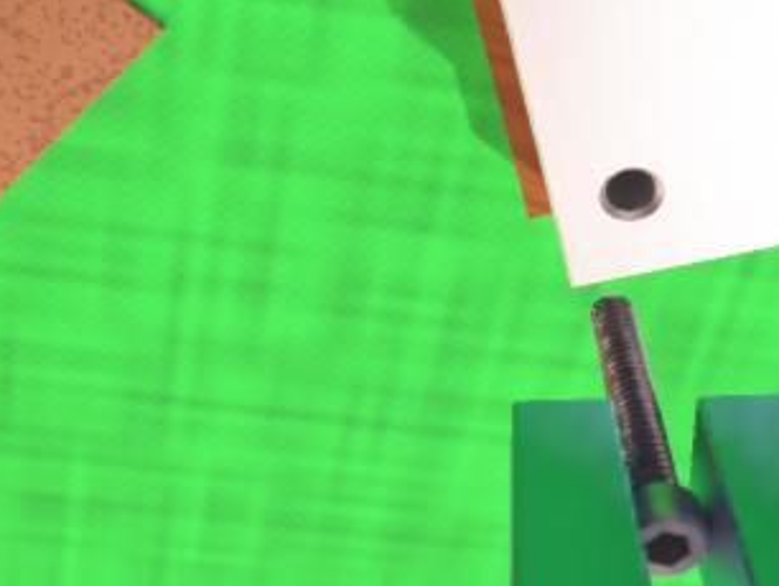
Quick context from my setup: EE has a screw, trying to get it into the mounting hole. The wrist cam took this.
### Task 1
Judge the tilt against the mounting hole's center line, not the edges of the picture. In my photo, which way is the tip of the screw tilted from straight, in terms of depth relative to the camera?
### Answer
Away from the camera
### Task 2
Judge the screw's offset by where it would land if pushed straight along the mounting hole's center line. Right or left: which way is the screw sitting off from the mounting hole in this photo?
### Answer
left
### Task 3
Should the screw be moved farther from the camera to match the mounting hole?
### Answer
No
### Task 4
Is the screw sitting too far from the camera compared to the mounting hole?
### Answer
Yes
